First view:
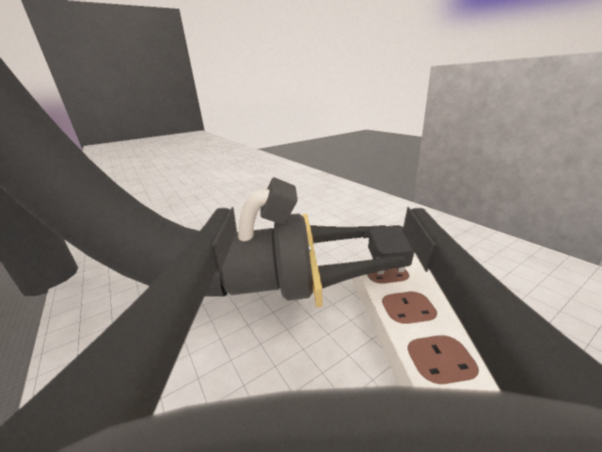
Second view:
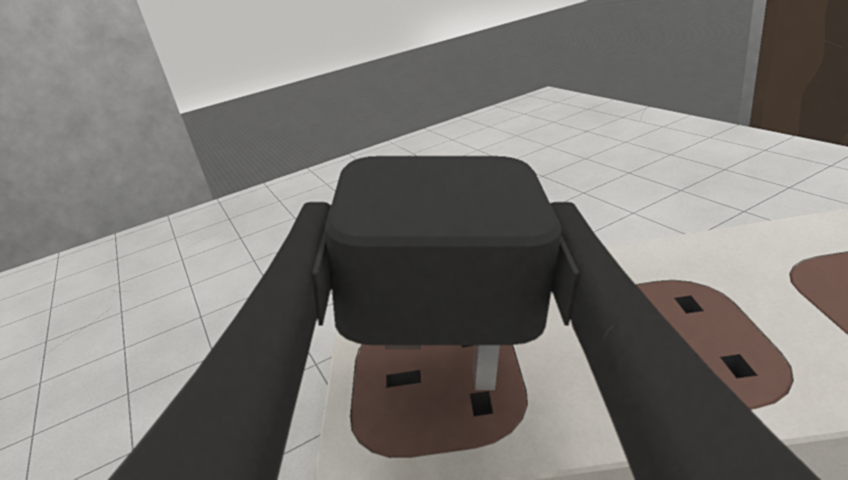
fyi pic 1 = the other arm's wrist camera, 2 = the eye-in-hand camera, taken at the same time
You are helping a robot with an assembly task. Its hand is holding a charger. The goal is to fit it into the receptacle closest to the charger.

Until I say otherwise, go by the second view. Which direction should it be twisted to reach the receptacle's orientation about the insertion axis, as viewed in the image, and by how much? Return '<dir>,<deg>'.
counterclockwise,2
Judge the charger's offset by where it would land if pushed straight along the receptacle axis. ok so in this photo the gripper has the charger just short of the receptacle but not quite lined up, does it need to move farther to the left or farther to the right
farther to the left
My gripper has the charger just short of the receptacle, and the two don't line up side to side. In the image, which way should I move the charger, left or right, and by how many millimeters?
Left, 1.6 mm
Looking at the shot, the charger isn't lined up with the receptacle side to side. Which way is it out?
Right
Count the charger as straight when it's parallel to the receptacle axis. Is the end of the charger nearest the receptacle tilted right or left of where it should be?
left
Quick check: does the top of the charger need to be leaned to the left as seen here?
Yes.
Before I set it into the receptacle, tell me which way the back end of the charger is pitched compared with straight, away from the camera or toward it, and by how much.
Toward the camera by 2°
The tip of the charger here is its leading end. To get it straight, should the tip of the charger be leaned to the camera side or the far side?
Lean it 2° to the camera side.
